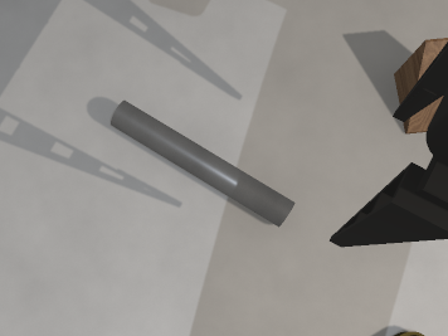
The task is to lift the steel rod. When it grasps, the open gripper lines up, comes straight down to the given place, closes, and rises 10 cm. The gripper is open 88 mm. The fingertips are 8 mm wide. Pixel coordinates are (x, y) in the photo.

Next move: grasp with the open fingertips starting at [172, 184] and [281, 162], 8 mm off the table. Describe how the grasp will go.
It swings in the fingers, since they grip too far from its center of mass.
